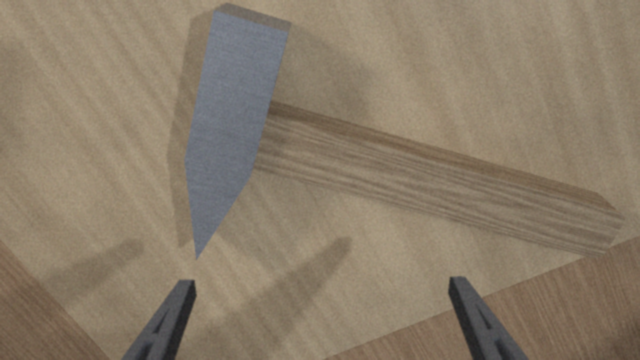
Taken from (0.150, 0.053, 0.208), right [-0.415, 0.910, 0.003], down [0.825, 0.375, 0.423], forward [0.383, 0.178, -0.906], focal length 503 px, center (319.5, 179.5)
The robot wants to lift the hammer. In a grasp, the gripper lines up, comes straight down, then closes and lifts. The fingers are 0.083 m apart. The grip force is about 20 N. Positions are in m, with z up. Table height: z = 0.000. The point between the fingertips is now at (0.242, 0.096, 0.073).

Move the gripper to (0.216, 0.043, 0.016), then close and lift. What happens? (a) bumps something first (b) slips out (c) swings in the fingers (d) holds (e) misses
d

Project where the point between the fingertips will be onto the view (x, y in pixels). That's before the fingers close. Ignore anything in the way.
(225, 104)

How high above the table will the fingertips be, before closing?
0.016 m

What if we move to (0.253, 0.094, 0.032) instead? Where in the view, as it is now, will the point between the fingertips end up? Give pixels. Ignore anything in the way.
(305, 242)

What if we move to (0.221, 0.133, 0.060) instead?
(439, 254)

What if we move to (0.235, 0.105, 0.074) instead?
(353, 281)

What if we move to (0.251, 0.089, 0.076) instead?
(291, 305)

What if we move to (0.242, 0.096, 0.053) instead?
(321, 251)
